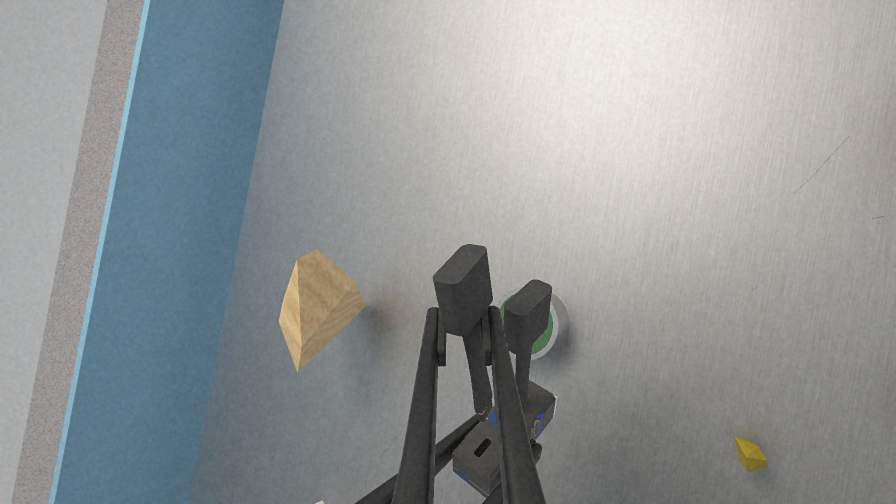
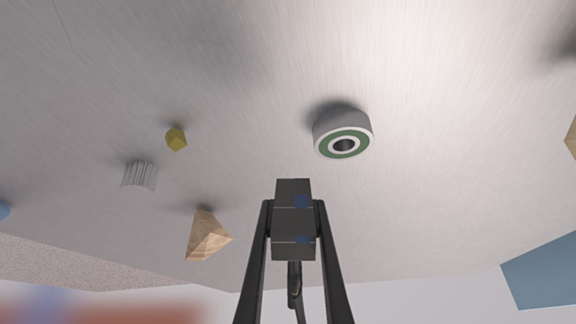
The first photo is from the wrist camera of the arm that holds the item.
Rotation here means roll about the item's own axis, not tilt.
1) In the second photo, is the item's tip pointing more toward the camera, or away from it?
Toward
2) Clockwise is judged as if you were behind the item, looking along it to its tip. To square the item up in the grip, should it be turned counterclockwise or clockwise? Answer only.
Counterclockwise
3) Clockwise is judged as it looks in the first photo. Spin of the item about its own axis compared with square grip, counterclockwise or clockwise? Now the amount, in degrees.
Clockwise, 29 degrees
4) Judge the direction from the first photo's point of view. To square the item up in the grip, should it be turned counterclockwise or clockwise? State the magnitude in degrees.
Counterclockwise, 29 degrees
